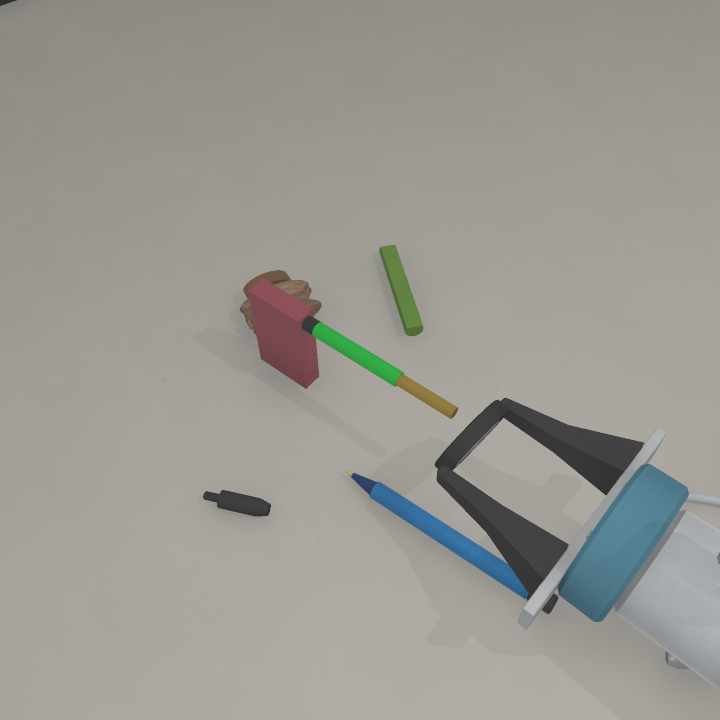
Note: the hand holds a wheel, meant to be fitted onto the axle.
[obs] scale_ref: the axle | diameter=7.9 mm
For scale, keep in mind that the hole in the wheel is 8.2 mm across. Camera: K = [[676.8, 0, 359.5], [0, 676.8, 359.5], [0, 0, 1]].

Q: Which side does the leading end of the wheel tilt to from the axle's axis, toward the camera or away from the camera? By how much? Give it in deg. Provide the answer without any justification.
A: 8 degrees toward
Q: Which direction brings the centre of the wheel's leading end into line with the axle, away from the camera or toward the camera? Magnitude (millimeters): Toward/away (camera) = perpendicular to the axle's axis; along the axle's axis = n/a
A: Hard to tell from this view: somewhere between 7.0 mm toward and 3.0 mm away. A closer look or another angle would help.
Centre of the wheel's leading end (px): [465, 432]
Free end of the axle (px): [454, 413]
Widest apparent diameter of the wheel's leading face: 91 px
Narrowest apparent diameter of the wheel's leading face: 6 px
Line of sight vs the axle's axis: 76 degrees
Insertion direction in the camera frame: [-0.78, -0.48, 0.39]
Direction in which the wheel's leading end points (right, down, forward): [-0.70, -0.67, 0.25]
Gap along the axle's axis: 10.6 mm
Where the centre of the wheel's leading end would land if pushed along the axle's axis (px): [450, 422]
